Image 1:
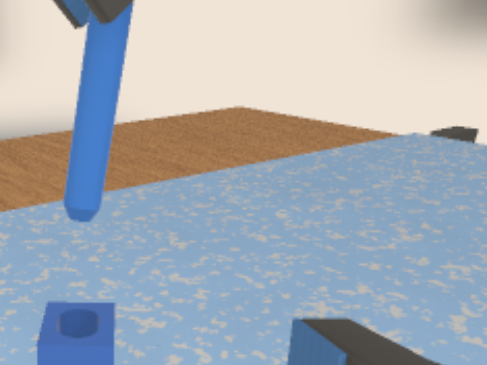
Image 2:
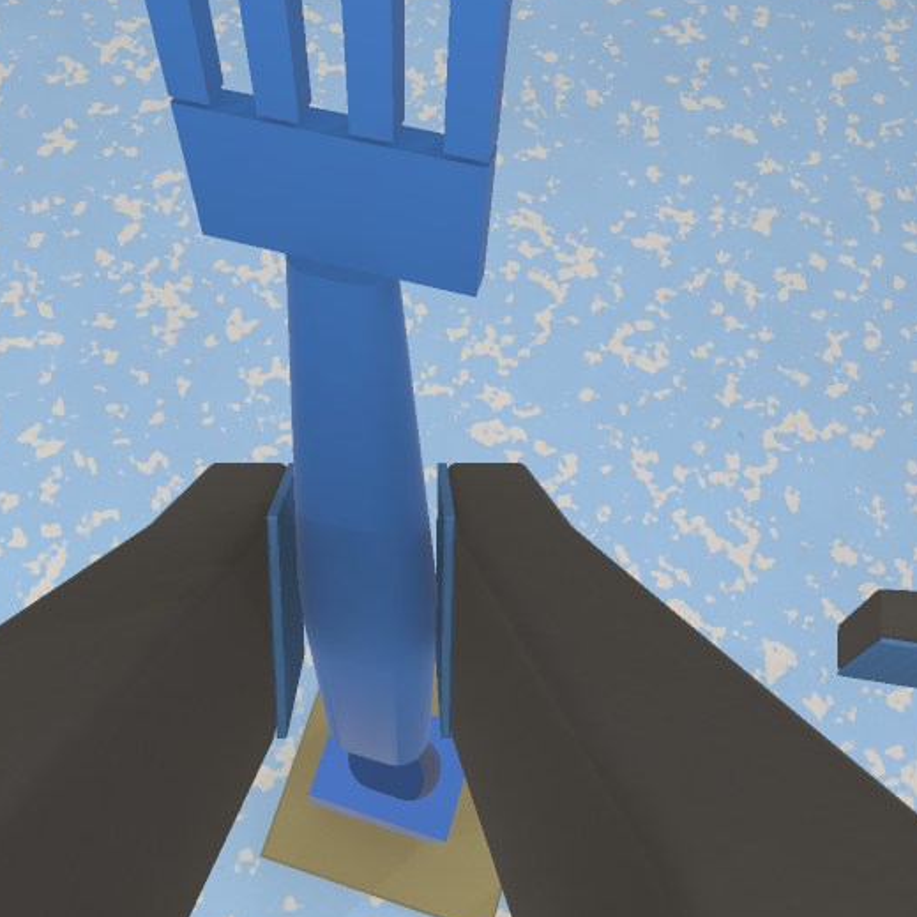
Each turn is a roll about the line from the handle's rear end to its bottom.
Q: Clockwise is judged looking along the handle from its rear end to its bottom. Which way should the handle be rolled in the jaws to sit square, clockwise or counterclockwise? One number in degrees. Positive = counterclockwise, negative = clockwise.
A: 17

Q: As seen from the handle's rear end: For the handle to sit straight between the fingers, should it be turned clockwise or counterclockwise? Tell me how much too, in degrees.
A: 17° counterclockwise
